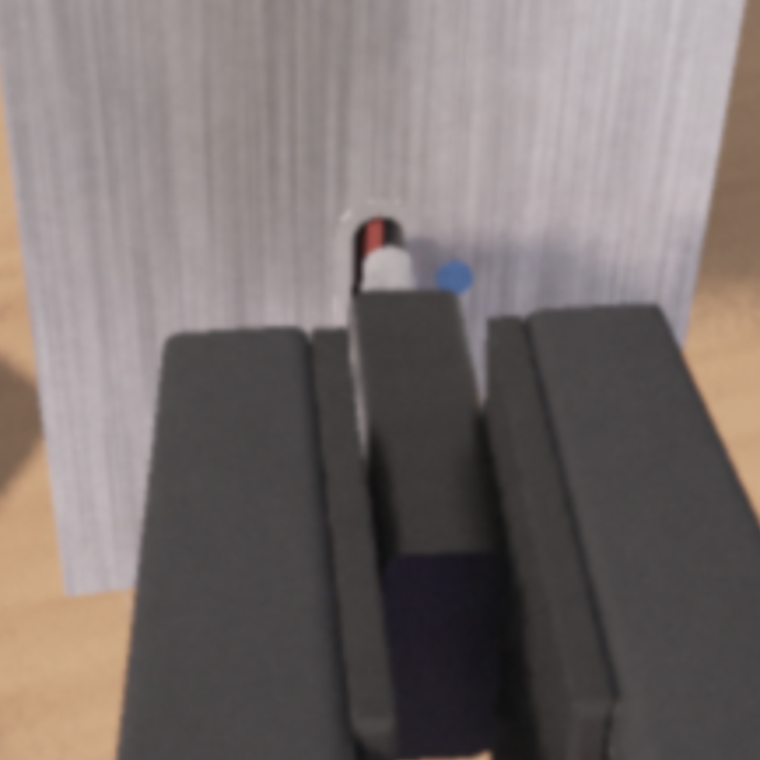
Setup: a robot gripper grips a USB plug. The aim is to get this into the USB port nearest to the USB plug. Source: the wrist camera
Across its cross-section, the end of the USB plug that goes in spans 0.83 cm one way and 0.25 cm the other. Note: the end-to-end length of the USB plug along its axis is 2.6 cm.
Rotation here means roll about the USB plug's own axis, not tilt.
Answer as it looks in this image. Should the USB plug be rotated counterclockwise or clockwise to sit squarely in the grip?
counterclockwise
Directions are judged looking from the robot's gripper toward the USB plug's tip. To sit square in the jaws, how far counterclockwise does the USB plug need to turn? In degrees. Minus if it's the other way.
3
